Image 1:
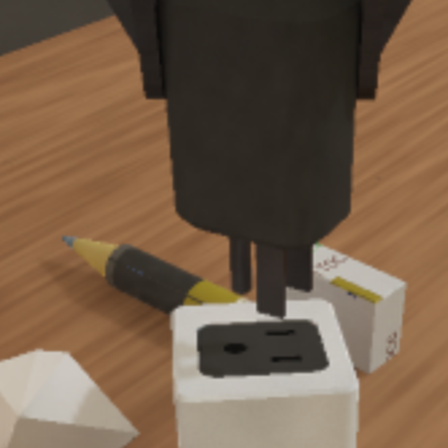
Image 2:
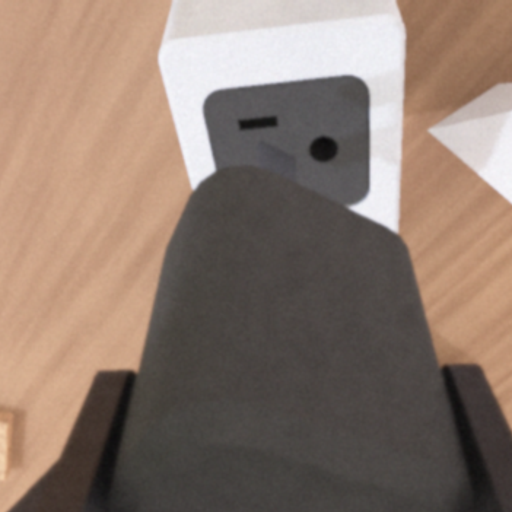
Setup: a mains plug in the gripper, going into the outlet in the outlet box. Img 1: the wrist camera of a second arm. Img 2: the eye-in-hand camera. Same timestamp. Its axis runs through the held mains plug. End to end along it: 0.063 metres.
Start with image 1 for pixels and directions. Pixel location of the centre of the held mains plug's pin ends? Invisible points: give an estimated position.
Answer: [264, 296]

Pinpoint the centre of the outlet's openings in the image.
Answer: [260, 346]

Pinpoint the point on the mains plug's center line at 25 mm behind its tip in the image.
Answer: [262, 187]

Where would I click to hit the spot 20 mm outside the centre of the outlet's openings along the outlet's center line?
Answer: [258, 263]

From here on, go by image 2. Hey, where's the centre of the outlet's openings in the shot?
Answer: [291, 152]

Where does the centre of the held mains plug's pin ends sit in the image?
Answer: [286, 196]

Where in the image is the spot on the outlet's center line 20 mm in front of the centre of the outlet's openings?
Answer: [294, 221]

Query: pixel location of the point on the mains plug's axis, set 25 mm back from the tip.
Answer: [287, 287]

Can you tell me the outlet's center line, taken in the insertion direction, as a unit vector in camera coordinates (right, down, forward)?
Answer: [-0.02, -0.76, 0.64]

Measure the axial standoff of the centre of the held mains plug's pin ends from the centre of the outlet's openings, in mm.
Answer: 12.0

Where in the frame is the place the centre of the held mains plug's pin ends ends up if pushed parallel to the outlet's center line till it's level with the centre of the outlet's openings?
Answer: [284, 157]

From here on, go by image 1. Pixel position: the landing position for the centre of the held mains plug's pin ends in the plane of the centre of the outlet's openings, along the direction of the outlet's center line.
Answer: [266, 345]

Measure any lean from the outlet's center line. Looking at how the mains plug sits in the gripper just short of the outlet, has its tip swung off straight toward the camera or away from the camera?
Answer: Its tip has swung 5° away from the camera.

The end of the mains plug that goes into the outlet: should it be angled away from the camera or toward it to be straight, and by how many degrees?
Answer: Toward the camera, 5°

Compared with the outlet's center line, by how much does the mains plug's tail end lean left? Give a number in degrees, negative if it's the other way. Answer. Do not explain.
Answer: 0

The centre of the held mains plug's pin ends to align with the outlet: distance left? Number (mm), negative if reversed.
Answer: 1.2

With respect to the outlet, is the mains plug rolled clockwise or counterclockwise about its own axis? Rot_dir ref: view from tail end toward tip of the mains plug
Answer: Clockwise

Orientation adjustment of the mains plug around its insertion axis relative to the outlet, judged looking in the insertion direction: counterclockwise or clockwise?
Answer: counterclockwise

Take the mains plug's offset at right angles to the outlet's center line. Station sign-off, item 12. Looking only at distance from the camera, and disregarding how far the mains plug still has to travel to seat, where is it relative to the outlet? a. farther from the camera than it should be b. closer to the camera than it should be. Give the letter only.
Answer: a

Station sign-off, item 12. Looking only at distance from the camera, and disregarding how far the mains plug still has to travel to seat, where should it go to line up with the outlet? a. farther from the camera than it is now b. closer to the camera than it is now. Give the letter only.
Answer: b

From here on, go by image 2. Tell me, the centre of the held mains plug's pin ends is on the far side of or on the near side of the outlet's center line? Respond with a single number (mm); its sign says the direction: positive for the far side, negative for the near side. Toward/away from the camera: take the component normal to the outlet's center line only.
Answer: 0.8
